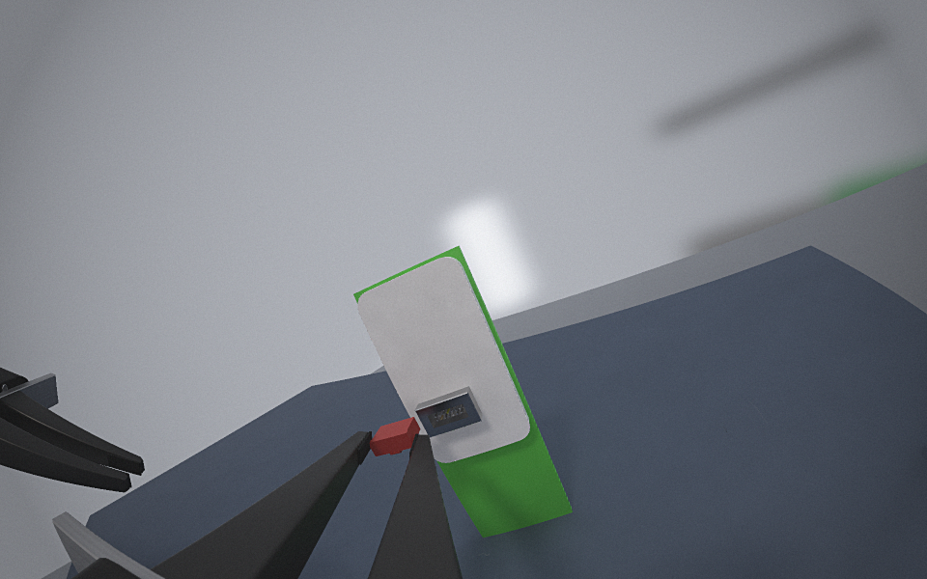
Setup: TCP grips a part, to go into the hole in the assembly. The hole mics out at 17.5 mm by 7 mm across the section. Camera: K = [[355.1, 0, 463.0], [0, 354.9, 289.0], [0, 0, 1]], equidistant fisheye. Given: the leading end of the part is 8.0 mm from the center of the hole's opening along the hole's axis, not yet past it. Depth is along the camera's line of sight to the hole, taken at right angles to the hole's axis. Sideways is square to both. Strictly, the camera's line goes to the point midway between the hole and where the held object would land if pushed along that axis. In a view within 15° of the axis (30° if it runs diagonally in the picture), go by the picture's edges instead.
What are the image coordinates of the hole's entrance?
(447, 416)
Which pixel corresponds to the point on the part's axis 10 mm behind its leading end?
(393, 439)
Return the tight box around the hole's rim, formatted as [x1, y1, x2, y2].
[427, 403, 469, 428]
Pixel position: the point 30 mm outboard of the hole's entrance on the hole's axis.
(436, 452)
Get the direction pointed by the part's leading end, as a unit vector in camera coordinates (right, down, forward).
[0.12, -0.14, 0.98]
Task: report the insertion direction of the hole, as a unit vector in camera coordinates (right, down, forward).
[0.10, -0.12, 0.99]
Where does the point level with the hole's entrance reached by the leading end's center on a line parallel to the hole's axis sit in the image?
(405, 419)
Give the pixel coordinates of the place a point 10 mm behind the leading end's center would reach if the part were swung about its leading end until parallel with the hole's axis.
(394, 438)
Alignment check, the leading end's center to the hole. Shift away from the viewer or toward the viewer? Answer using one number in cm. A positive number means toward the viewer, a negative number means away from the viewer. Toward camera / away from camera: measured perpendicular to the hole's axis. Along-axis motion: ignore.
1.04
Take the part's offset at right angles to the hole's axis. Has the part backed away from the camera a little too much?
Yes
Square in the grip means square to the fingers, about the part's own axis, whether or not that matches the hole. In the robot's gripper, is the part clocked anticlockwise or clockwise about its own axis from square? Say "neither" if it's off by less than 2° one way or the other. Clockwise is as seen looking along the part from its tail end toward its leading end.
anticlockwise
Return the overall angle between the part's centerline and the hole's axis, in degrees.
1.4°
